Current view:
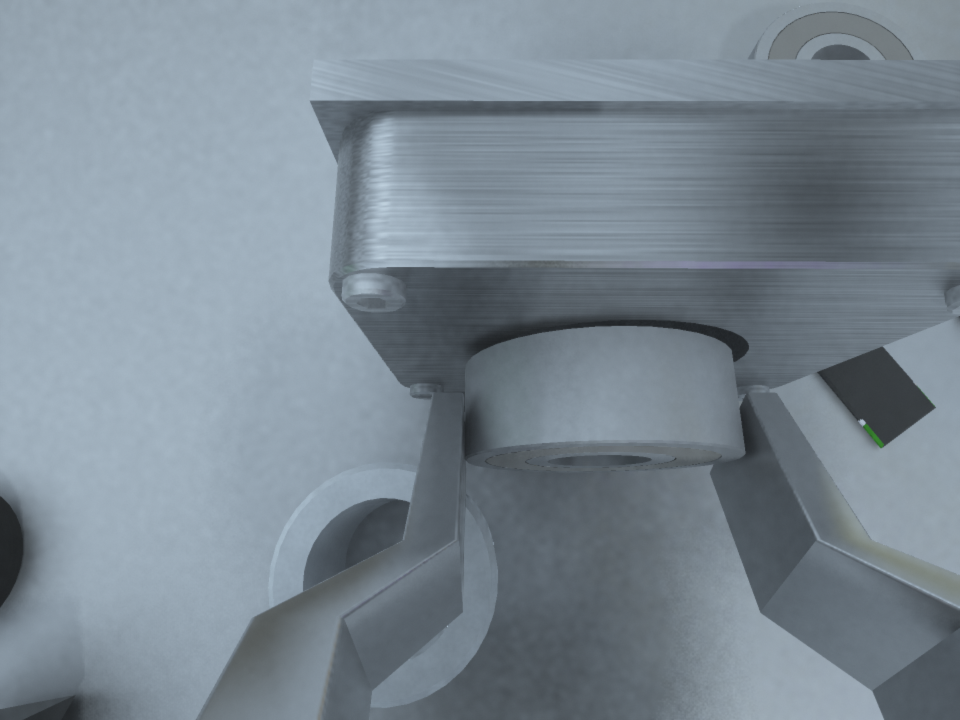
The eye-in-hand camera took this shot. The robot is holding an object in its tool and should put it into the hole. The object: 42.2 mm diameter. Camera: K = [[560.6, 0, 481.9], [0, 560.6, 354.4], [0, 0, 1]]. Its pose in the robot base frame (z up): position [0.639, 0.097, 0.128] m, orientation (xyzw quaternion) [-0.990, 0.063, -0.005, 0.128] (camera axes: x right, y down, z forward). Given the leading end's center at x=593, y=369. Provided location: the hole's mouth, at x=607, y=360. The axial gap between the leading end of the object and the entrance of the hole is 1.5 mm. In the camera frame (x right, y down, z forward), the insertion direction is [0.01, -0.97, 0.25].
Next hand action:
Shift the object 2.3 mm to the right. Then slide it straight in.
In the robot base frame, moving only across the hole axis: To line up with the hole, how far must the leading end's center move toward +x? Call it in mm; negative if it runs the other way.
2.3
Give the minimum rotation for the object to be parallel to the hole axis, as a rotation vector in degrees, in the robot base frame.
[2, 0, 0]
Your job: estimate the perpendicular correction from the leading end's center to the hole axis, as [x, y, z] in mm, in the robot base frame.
[2.3, -0.3, 0.0]
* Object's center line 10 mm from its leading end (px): x=596, y=429
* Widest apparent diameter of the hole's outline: 270 px
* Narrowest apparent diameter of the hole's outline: 65 px
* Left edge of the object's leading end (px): x=468, y=376
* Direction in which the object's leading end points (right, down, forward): [0.00, -0.96, 0.29]
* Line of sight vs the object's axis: 75°
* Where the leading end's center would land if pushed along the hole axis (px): x=592, y=360
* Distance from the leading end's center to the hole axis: 2.3 mm
